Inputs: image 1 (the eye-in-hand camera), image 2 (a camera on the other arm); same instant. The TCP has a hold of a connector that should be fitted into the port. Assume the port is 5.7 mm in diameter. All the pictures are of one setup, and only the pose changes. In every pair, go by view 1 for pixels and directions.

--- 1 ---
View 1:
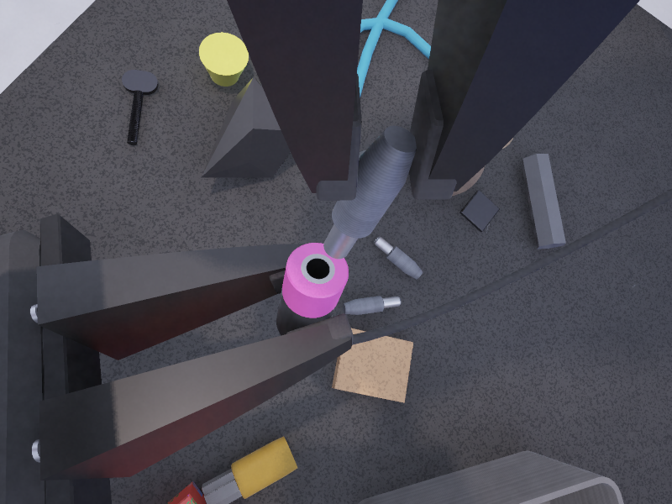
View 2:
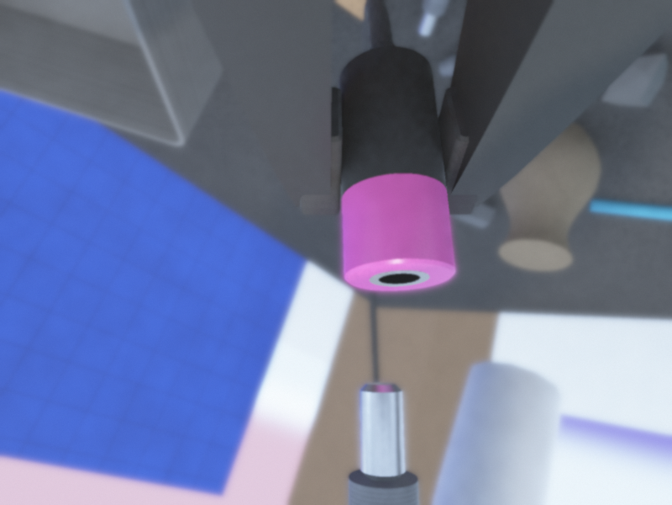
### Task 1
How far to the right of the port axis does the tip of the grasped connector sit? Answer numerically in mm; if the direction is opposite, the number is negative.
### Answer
2.2

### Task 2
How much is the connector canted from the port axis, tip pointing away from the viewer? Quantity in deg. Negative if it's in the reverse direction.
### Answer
-4

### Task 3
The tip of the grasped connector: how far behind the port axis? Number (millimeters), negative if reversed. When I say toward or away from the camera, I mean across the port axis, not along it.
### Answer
-2.4
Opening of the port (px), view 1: [318, 268]
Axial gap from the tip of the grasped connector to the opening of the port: 13.6 mm

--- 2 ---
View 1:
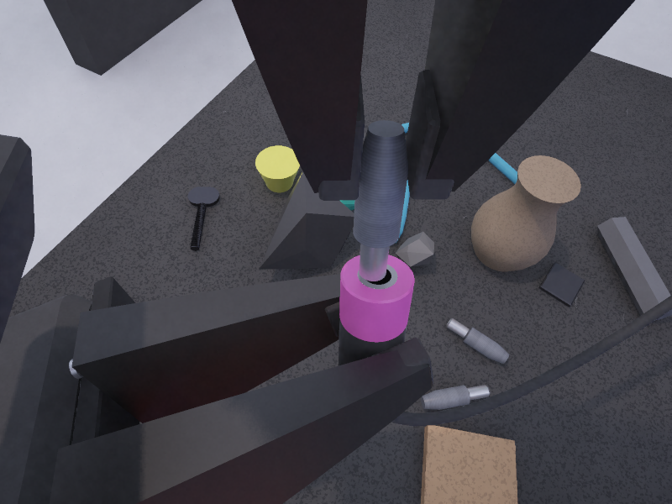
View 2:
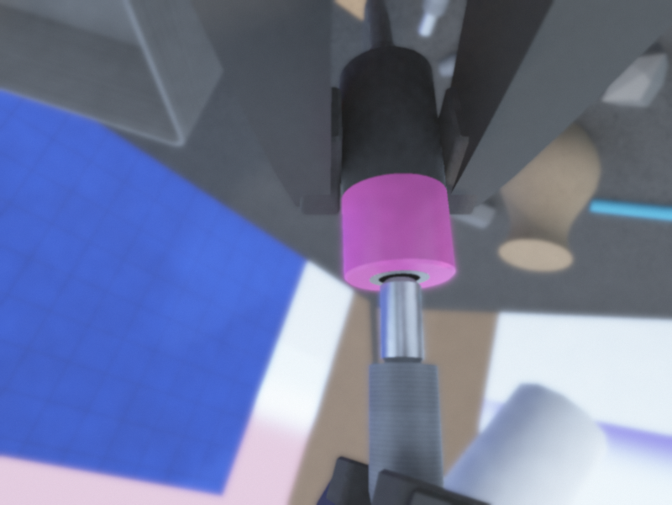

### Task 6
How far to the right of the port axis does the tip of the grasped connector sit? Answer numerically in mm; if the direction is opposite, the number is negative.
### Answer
-1.1

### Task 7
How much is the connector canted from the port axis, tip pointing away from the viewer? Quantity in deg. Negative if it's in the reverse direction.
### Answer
3

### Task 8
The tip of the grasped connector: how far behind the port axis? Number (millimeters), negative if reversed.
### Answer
-0.6
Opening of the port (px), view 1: [377, 275]
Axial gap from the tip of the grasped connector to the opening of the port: 0.7 mm

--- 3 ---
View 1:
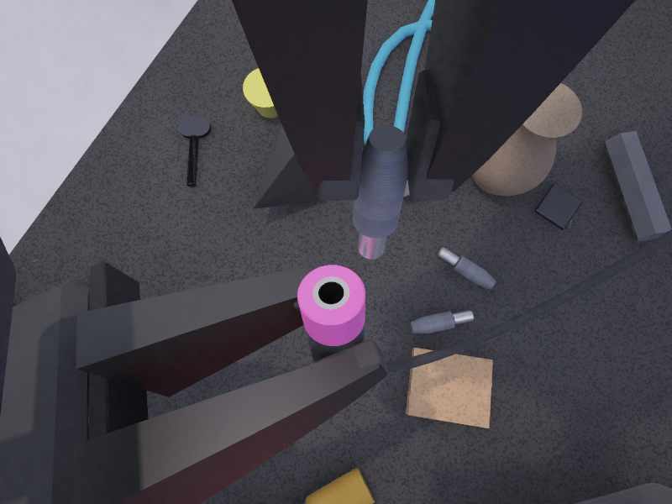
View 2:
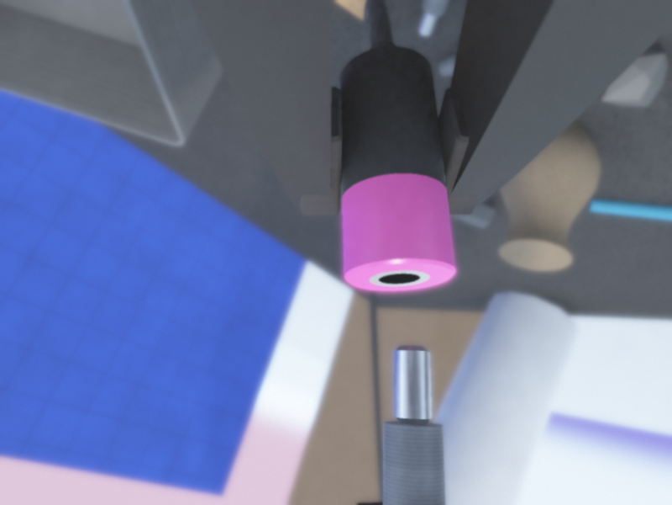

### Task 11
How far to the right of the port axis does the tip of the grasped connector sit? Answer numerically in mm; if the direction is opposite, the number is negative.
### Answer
8.9

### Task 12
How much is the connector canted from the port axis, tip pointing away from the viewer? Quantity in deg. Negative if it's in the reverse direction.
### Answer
2

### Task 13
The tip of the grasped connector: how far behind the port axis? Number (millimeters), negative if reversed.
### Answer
5.7
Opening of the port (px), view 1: [331, 292]
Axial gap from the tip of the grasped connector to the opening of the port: 7.9 mm

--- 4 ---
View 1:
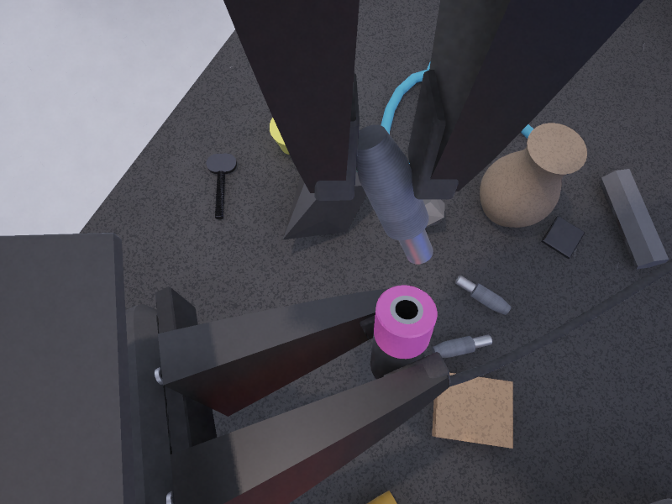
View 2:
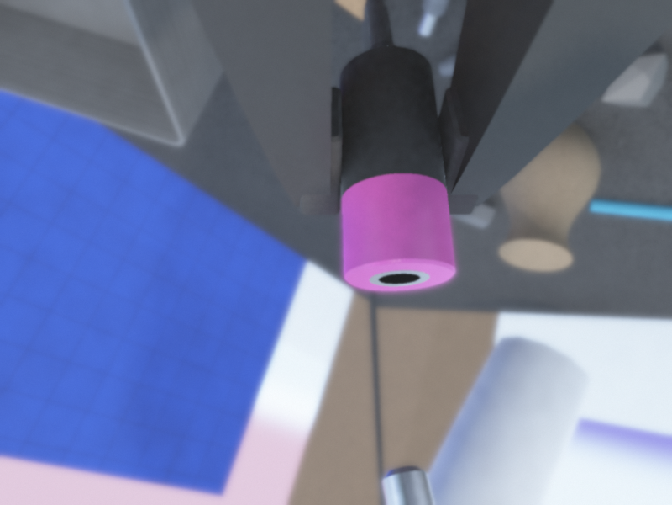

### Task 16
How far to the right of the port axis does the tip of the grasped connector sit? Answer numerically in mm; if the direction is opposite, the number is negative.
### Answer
0.6

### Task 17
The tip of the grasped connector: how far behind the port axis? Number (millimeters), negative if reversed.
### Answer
-1.1
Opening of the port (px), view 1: [406, 309]
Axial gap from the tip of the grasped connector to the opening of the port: 23.5 mm

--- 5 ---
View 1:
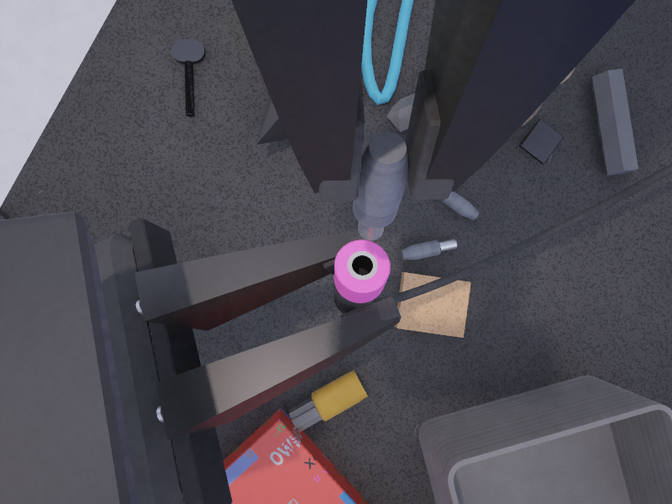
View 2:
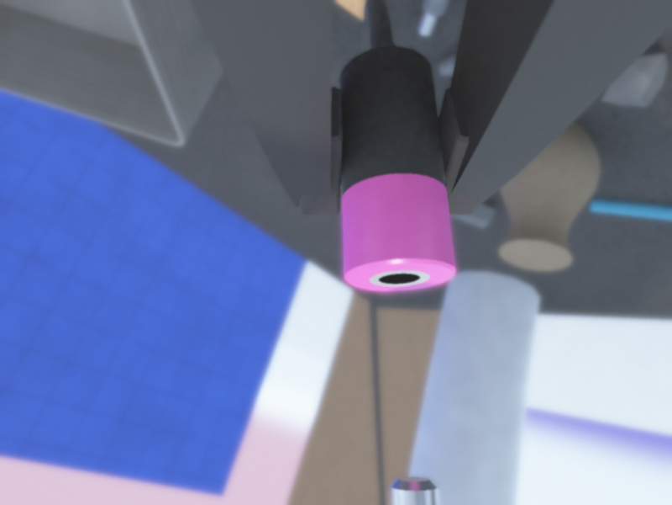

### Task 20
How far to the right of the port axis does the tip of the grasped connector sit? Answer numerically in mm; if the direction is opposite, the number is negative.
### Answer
0.0

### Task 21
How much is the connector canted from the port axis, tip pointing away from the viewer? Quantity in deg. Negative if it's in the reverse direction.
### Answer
0
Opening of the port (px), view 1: [362, 265]
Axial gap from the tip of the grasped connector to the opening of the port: 24.5 mm

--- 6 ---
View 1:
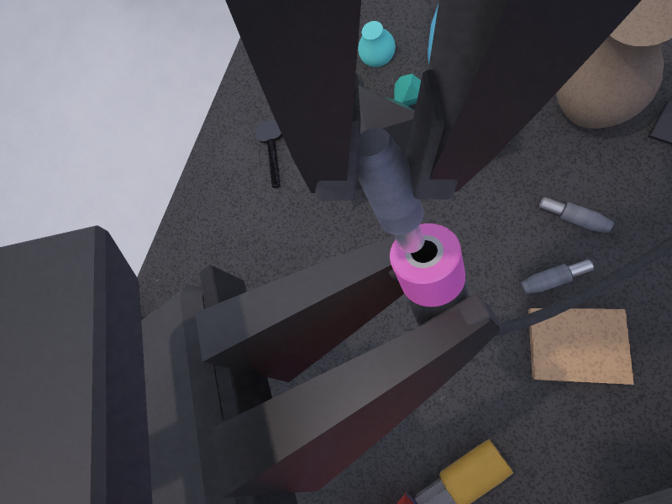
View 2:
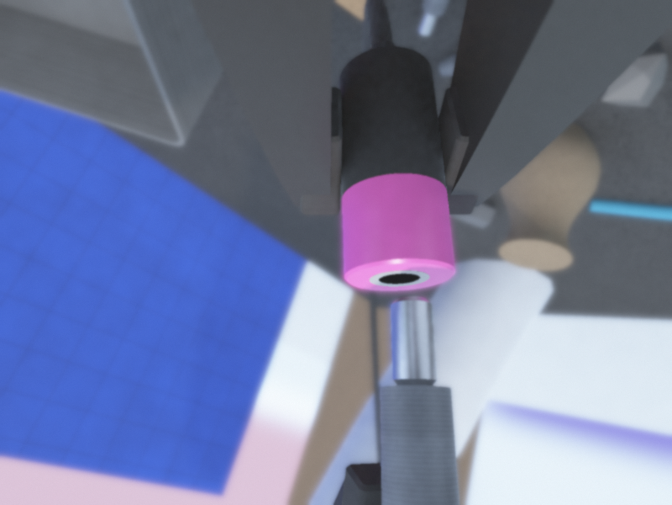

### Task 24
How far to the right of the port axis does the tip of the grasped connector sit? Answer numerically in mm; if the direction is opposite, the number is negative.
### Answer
-1.8

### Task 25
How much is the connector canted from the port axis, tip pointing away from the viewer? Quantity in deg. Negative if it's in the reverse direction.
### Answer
2

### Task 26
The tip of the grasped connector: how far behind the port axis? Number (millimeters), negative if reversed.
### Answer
0.8
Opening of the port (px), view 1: [424, 251]
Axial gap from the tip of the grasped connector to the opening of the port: 3.3 mm
